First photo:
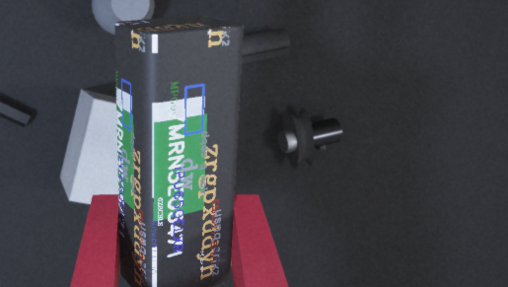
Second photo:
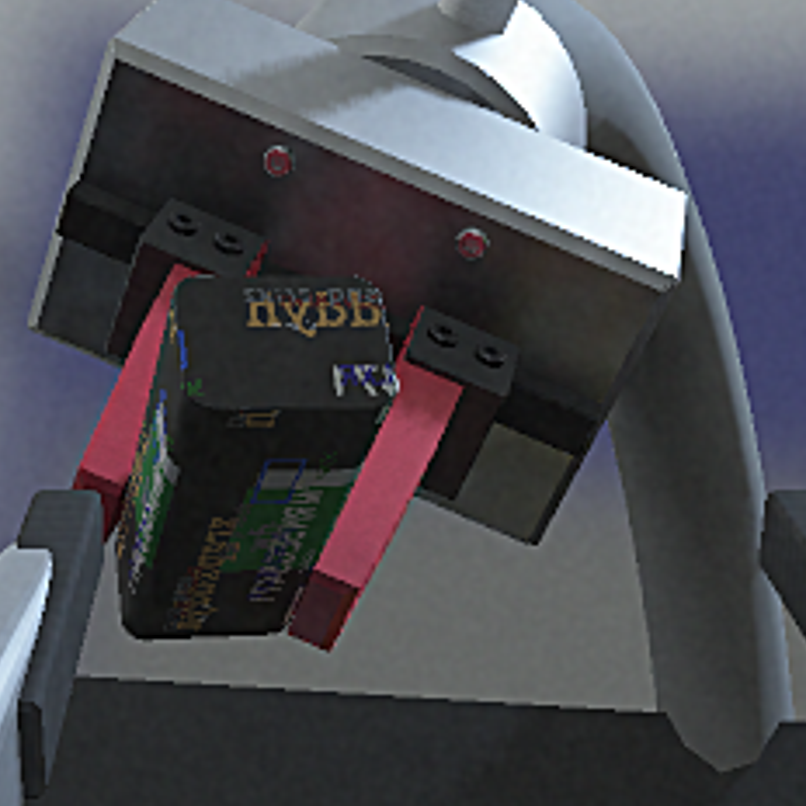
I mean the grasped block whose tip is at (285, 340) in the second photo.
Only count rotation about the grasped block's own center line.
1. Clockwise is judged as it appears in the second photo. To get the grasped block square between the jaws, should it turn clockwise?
Yes

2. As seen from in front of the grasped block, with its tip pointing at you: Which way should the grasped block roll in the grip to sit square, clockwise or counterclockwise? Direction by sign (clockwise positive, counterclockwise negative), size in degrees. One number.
28

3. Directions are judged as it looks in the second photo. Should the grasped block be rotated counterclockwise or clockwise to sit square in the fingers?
Clockwise

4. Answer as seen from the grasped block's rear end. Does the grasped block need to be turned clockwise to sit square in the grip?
No

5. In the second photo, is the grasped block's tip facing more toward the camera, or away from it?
Toward
